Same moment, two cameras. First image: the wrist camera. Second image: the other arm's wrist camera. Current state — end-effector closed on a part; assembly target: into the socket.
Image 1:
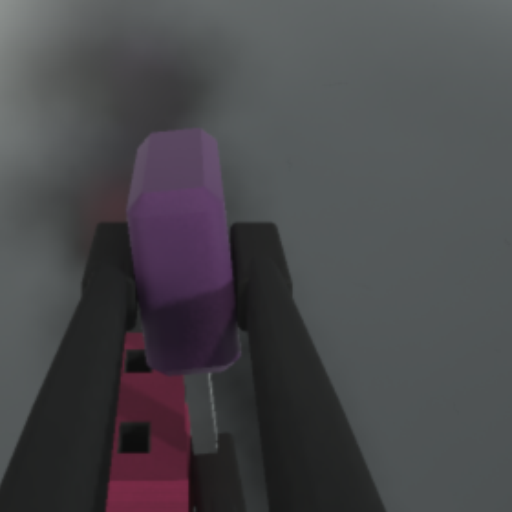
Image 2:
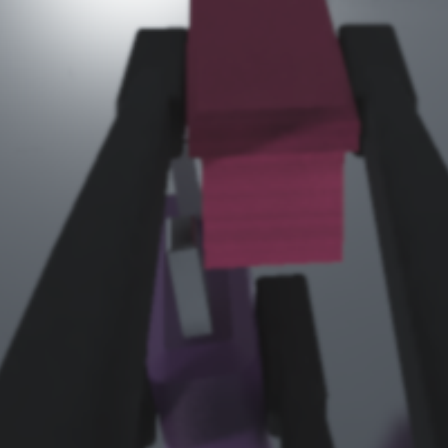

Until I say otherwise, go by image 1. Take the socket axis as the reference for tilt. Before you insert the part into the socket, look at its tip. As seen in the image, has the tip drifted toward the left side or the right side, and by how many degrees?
The right side, 6 degrees
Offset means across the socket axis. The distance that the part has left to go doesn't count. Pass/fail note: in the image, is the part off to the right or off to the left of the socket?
Off to the right
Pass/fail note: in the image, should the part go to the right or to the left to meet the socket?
To the left
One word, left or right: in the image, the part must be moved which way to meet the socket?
left
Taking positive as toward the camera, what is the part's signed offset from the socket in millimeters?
+2.4 mm
